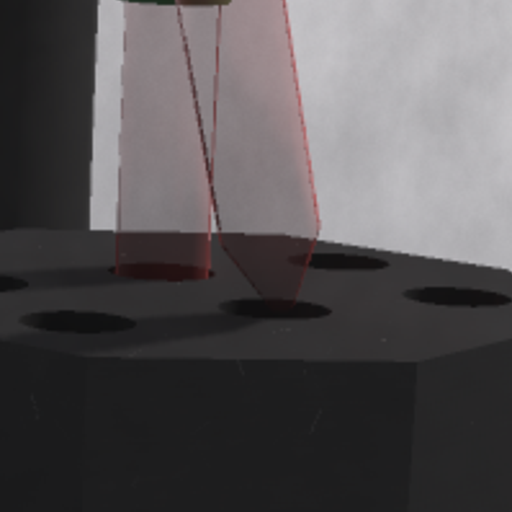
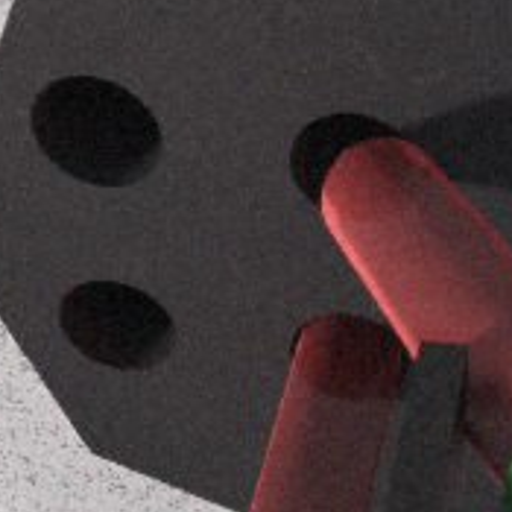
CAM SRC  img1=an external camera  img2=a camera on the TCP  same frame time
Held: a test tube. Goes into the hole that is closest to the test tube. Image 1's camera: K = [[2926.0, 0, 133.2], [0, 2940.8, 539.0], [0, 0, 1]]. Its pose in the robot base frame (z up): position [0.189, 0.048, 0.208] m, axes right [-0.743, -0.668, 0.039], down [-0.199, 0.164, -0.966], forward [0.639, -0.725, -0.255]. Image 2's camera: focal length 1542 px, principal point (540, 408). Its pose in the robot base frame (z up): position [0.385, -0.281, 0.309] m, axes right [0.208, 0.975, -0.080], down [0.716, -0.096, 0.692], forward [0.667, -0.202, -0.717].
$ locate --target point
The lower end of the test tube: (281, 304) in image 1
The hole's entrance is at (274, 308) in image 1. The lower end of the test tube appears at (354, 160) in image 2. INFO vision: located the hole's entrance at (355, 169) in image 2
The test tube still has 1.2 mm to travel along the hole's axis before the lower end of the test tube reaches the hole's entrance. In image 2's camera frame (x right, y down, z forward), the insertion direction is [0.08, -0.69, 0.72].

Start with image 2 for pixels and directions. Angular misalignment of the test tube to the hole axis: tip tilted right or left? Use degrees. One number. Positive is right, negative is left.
-19
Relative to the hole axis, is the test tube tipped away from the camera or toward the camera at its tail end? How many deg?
22° toward
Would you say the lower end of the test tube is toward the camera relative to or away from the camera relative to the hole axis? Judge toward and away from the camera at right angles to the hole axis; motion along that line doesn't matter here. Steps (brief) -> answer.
Image 2: tip at (354, 160), hole at (355, 169)
Image 1: tip at (281, 304), hole at (274, 308)
Let g be the gap along the axis, d the offset away from image 2's camera, and s the offset to the right in image 2
s ≈ -0.5 mm
In image 2 it looks -1.2 mm out along the axis: 0.6 g + 0.8 d = -1.2
In image 1 it looks 0.8 mm out along the axis: 0.98 g + 0.16 d - 0.06 s = 0.8
Solving: g = 1.2 mm, d = -2.4 mm
=> toward
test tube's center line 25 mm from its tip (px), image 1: (262, 188)
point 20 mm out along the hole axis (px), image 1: (280, 196)
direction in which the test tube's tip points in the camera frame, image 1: [0.17, 0.74, 0.65]
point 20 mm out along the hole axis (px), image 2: (332, 249)
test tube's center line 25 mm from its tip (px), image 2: (399, 219)
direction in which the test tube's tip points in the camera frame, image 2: [-0.35, -0.46, 0.82]
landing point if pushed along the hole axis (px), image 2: (355, 156)
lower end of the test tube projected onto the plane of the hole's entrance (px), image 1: (281, 311)
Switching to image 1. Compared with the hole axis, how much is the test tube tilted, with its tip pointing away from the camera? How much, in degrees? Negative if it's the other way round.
+27
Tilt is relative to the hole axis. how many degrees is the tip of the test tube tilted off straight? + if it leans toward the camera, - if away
-27°
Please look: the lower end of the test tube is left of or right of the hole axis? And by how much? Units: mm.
1.3 mm right
